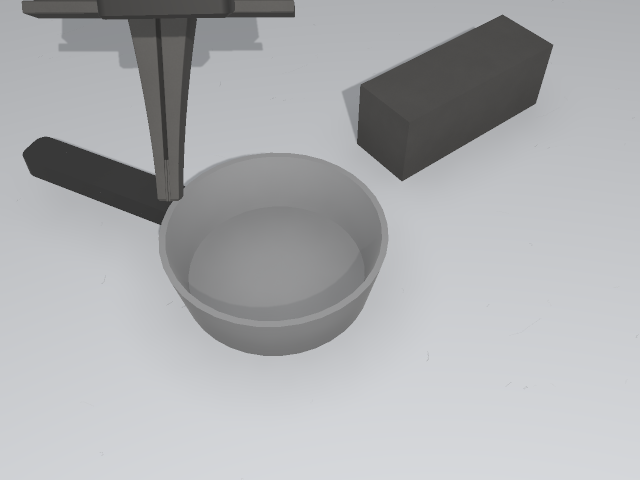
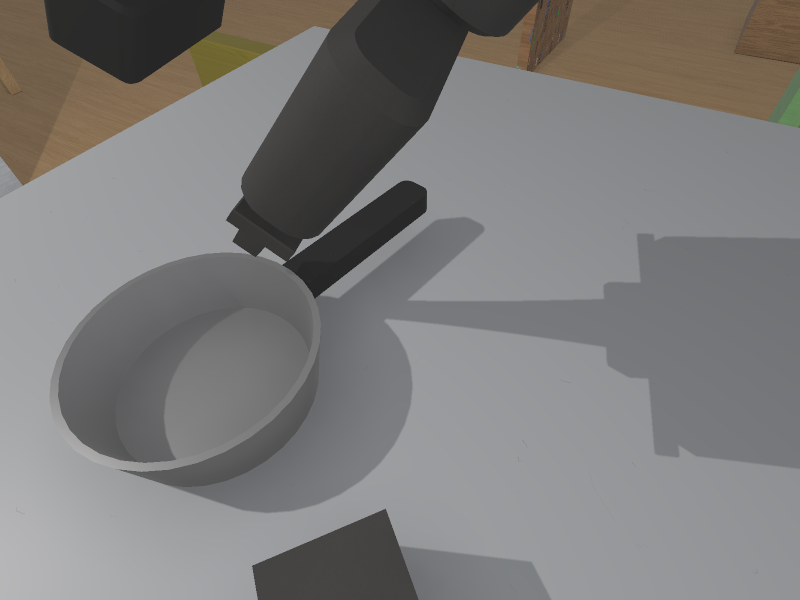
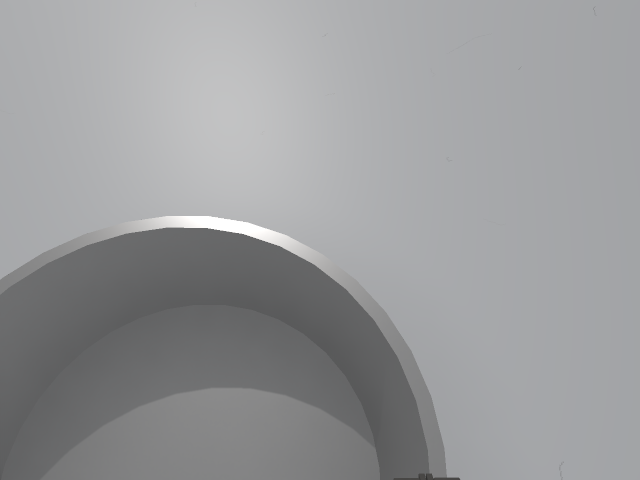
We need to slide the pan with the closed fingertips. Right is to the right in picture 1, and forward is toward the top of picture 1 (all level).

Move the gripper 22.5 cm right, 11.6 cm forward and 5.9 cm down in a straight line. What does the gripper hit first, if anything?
The pan
